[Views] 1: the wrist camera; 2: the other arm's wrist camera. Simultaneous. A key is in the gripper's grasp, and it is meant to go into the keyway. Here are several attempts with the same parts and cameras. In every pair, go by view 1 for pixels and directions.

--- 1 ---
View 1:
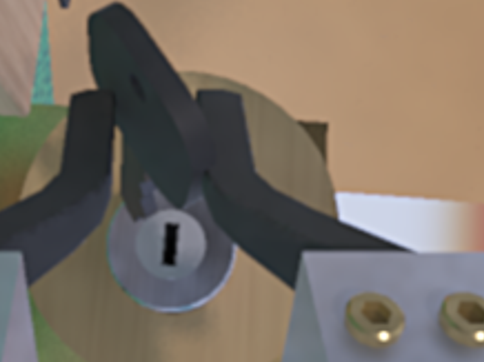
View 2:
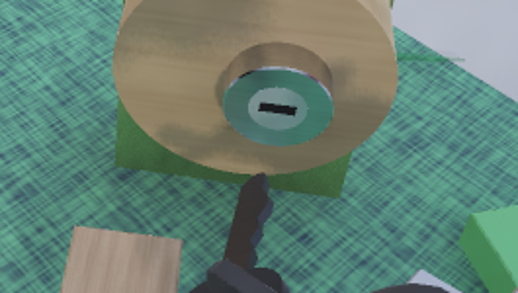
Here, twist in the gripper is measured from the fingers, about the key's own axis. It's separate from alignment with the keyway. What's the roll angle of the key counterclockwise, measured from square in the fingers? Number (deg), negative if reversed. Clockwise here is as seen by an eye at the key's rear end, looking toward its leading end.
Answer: +31
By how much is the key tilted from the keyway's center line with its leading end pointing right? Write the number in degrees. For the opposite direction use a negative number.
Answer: -7
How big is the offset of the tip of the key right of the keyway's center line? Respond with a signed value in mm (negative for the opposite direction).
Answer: -5.5
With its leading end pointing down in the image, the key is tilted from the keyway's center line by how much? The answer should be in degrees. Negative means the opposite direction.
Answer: +7
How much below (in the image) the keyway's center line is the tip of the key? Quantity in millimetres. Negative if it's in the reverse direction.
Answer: -3.1
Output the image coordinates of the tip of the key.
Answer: (136, 214)
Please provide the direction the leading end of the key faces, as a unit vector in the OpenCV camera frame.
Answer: [-0.04, 0.41, 0.91]

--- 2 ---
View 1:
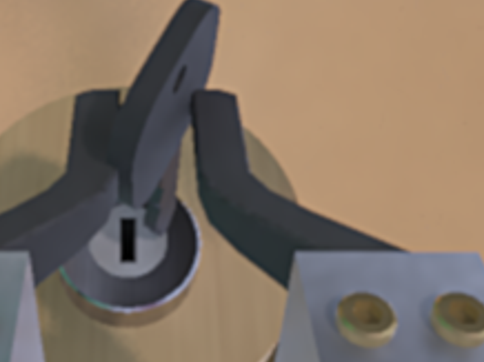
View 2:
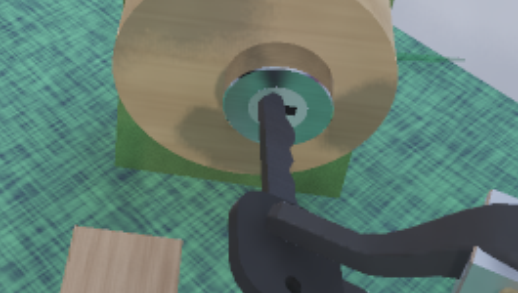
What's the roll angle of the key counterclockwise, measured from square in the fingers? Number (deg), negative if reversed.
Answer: -27
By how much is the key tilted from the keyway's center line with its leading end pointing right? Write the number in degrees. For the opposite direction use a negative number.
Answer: +1
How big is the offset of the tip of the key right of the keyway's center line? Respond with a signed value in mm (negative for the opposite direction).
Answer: +5.6
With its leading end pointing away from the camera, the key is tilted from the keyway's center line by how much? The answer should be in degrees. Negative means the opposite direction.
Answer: +5
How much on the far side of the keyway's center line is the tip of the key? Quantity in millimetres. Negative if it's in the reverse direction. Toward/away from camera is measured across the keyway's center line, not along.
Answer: +1.8
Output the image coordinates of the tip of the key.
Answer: (159, 228)
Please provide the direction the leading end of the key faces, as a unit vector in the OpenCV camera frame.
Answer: [0.00, 0.48, 0.88]

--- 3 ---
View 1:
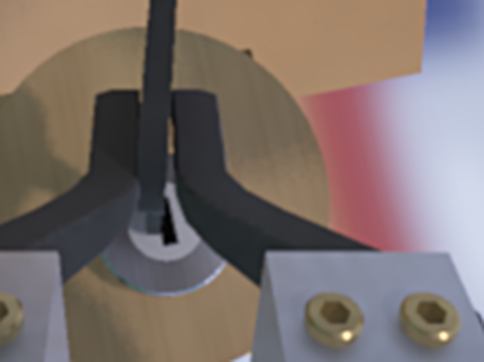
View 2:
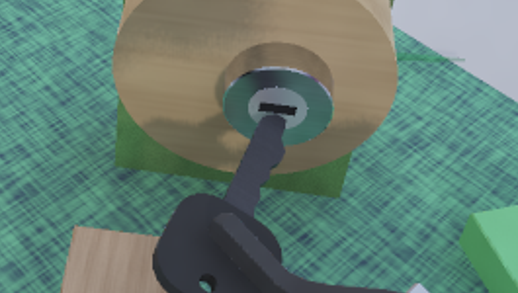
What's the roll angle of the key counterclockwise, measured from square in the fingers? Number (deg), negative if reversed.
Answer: -4
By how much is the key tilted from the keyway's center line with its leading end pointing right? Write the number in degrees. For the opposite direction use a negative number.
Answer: +4
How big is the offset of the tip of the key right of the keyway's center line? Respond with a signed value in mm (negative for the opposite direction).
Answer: -2.4
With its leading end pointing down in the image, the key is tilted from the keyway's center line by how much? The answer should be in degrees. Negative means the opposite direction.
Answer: +15
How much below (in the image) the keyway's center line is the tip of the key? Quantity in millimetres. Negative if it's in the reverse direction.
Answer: +1.5
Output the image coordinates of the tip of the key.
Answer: (153, 228)
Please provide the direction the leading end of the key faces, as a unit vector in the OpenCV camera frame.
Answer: [0.00, 0.48, 0.88]
